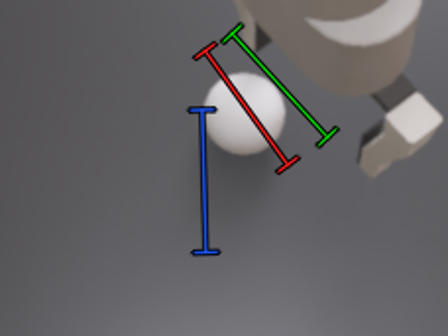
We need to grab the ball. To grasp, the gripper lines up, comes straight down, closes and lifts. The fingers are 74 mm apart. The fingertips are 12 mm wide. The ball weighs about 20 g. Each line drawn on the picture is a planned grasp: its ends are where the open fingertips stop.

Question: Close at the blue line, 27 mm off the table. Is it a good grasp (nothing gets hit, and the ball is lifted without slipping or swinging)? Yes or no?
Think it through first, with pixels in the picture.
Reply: Open fingertips: (202, 109) and (205, 252)
Way in: a finger hits the ball at (213, 103).
Answer: No
